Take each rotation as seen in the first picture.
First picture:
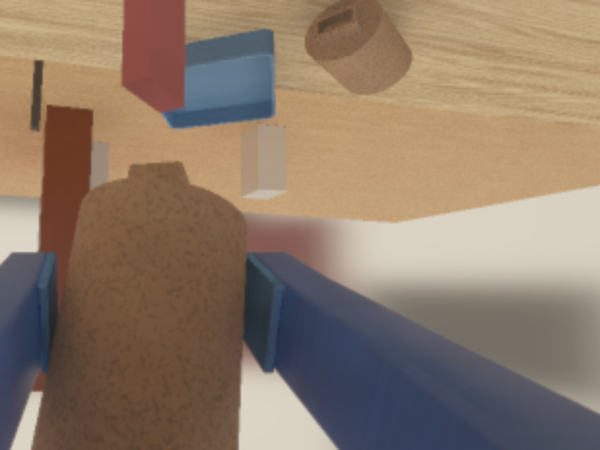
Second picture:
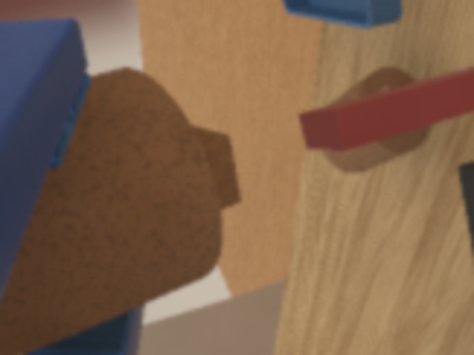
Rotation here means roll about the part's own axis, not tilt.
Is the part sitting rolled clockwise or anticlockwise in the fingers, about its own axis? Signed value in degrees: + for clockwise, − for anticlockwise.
-22
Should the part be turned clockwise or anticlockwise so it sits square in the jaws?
clockwise
